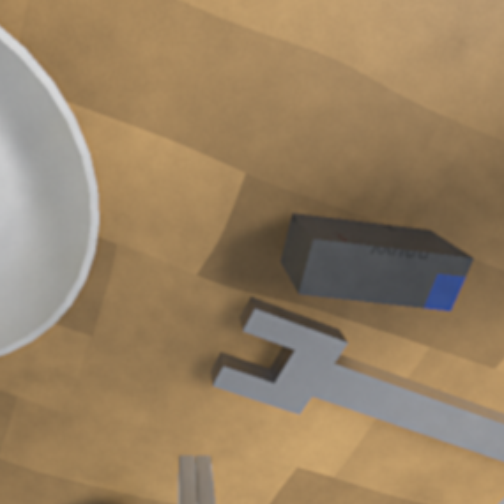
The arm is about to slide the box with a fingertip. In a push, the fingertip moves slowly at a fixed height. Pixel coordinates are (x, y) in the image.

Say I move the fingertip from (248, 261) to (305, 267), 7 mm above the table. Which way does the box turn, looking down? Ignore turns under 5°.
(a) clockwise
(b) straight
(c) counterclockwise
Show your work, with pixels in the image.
In the image, it goes mostly right.
The center of mass is at (368, 260). Projected to the push's height, it's at (359, 251).
The push's line passes below the center of mass.
Pushing right, below the center of mass, turns it counterclockwise.
Answer: c
